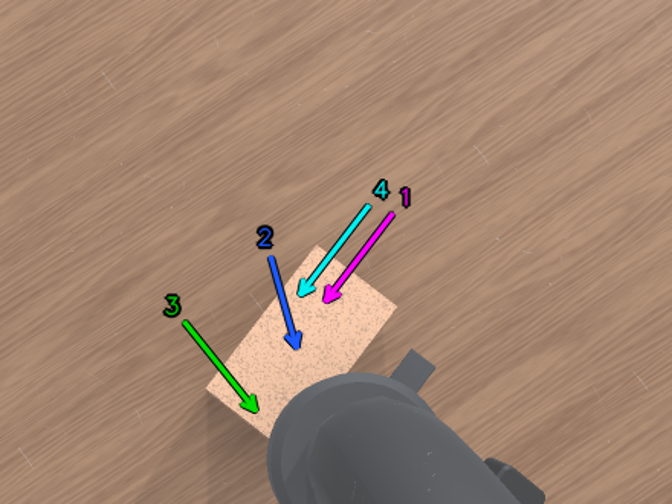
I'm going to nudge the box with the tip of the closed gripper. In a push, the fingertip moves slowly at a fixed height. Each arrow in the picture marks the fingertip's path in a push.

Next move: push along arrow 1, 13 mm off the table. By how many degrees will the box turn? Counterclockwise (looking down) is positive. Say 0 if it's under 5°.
0
